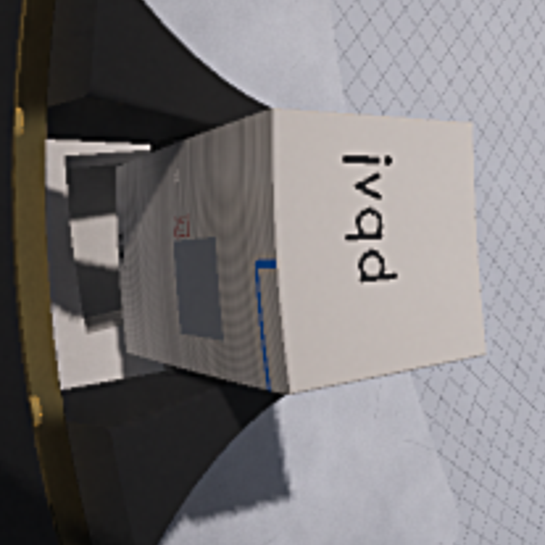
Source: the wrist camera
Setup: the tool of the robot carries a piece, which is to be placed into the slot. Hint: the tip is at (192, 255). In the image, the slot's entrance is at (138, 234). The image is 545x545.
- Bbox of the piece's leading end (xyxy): [115, 167, 268, 352]
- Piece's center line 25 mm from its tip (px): (236, 253)
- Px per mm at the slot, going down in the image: 4.5
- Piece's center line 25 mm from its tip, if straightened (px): (256, 250)
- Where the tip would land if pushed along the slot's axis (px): (135, 260)

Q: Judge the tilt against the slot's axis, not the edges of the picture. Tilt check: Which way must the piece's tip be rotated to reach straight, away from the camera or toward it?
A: The tip must be rotated 11° toward the camera.

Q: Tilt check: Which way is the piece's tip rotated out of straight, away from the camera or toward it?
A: The tip is rotated 11° away from the camera.

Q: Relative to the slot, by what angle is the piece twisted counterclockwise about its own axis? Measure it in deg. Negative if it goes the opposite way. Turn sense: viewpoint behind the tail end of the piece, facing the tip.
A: -5

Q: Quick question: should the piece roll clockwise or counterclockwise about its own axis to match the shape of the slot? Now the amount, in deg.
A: 5° counterclockwise

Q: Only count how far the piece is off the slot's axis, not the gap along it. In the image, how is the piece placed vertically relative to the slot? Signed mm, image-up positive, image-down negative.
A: -5.5 mm

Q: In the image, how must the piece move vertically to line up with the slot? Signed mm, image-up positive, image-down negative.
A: +5.5 mm
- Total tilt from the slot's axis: 11°
